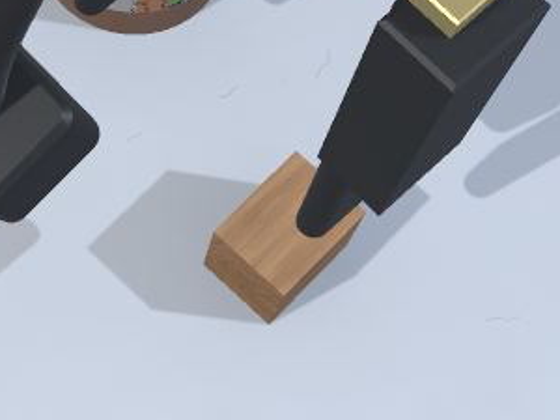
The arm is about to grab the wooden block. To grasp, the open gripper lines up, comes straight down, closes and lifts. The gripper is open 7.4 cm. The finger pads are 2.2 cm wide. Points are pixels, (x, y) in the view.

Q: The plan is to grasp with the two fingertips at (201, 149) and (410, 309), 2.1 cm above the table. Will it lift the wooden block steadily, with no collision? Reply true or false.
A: true
